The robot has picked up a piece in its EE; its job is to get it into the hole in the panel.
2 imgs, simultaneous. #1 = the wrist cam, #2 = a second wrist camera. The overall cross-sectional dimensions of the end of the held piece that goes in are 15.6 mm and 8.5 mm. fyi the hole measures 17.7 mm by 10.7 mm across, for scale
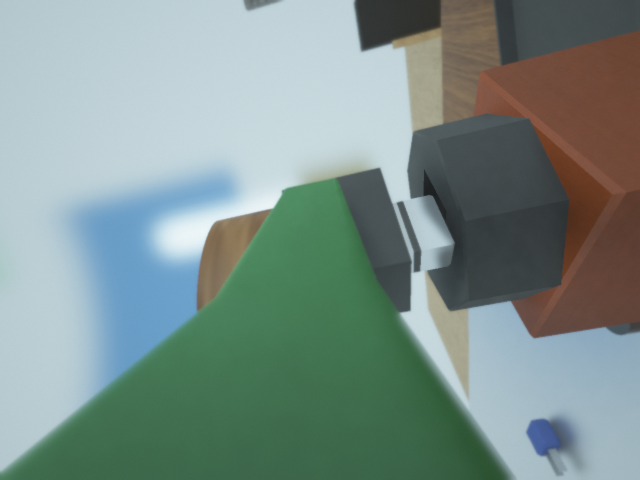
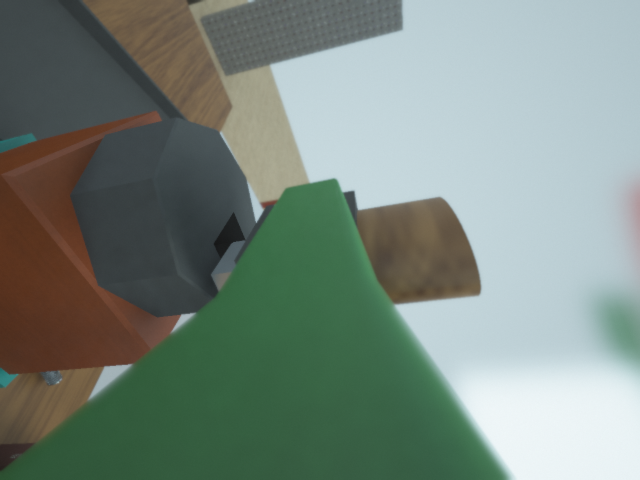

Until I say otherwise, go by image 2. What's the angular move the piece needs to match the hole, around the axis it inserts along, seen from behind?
4 degrees counterclockwise
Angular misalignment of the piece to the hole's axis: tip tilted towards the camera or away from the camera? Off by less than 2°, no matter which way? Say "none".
none
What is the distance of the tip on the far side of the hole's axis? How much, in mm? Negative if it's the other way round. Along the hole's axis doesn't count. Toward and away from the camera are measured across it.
-8
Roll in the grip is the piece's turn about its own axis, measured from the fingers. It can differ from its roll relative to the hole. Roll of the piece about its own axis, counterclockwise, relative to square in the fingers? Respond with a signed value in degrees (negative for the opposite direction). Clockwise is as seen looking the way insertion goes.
-11
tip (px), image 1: [441, 229]
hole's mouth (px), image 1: [433, 203]
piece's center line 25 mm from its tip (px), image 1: [339, 250]
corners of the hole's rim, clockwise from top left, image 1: [424, 168], [446, 211], [443, 241], [423, 197]
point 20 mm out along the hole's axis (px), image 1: [359, 219]
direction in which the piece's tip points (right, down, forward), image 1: [0.97, -0.20, -0.11]
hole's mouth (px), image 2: [231, 241]
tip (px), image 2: [227, 270]
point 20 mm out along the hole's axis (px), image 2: [296, 231]
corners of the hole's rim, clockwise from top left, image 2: [233, 211], [245, 240], [228, 274], [213, 243]
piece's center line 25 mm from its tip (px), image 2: [317, 258]
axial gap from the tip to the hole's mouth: 2 mm
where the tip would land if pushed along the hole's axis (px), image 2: [221, 271]
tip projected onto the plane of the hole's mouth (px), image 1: [449, 227]
